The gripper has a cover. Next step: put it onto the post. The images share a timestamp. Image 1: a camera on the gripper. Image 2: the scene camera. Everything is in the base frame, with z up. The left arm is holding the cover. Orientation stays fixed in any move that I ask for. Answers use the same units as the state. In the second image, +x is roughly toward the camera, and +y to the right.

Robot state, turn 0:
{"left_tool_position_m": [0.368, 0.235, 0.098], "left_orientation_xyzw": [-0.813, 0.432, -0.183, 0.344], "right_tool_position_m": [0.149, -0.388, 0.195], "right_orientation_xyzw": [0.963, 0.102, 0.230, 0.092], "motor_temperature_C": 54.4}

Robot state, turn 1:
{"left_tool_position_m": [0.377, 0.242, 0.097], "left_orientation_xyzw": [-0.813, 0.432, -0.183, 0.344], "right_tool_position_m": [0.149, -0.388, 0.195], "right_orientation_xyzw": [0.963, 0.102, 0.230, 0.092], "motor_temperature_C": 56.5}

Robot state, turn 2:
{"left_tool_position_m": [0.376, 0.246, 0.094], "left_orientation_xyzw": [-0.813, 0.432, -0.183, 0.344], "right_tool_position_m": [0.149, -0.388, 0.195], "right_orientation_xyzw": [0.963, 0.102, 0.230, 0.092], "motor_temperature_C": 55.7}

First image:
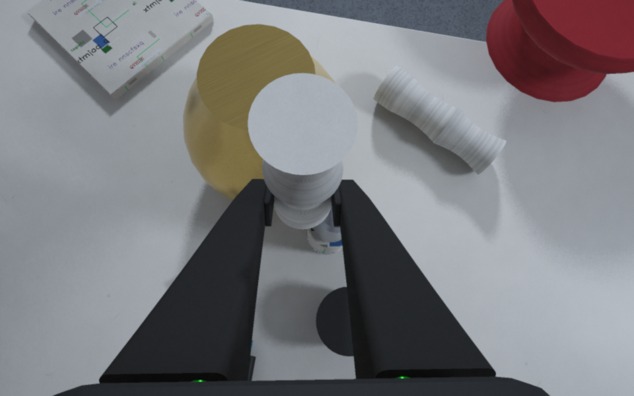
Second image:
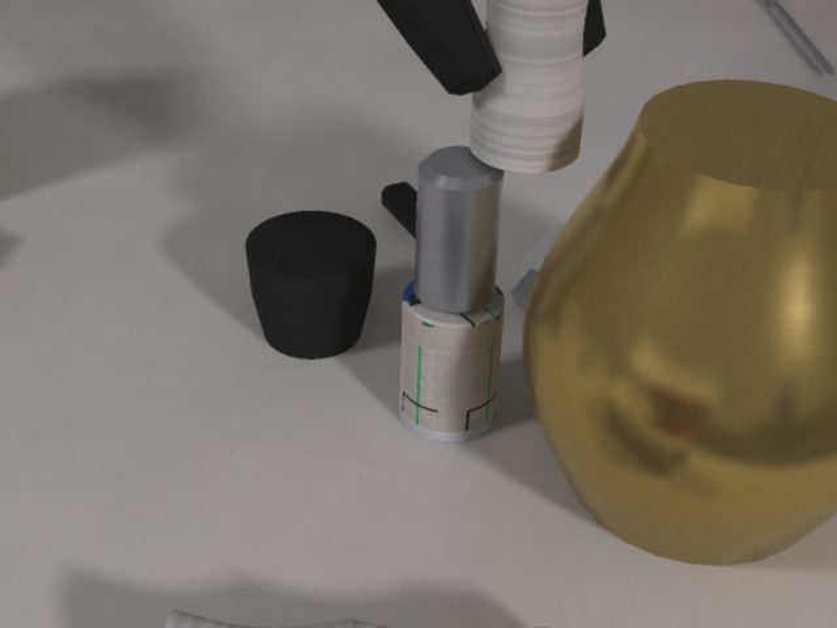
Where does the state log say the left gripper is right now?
[0.376, 0.246, 0.094]

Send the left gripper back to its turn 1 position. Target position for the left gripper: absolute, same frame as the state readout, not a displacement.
[0.377, 0.242, 0.097]
